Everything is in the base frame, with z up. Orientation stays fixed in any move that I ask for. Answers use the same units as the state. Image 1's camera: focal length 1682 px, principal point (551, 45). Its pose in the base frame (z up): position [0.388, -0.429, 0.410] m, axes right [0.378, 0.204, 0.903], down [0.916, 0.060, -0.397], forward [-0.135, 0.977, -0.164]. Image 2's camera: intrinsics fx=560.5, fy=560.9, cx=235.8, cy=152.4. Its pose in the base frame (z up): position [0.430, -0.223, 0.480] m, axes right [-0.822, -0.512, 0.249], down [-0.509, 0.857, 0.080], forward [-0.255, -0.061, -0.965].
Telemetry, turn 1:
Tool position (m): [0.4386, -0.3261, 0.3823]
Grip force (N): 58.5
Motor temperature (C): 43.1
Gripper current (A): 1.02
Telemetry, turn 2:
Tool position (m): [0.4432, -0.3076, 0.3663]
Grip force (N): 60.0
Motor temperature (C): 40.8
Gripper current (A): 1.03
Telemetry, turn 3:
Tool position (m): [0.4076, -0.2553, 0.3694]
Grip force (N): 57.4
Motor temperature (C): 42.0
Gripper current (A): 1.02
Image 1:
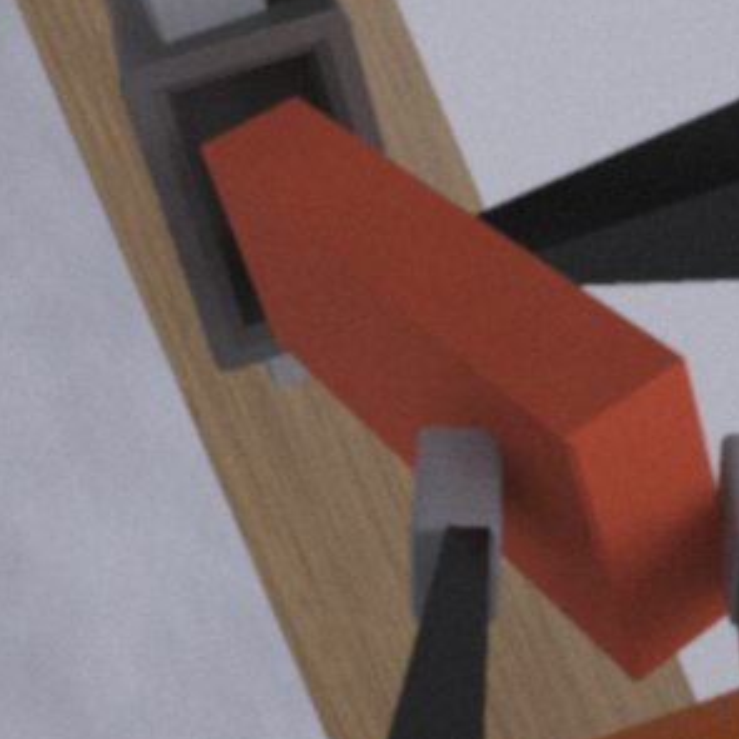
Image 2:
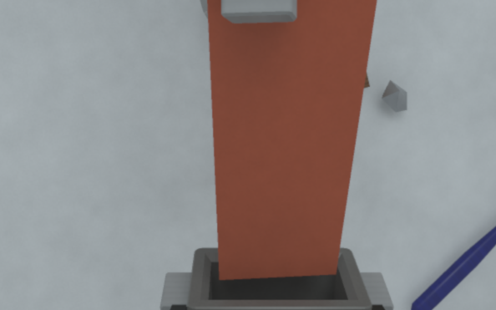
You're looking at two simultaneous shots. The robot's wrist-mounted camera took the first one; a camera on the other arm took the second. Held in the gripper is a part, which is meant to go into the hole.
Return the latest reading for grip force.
57.4 N

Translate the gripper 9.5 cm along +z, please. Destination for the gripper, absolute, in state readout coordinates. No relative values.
[0.4076, -0.2553, 0.4644]

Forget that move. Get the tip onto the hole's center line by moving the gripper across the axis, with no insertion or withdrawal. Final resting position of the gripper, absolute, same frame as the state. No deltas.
[0.4073, -0.2554, 0.3699]

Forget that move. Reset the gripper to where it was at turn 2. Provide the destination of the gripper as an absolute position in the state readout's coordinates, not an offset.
[0.4432, -0.3076, 0.3663]
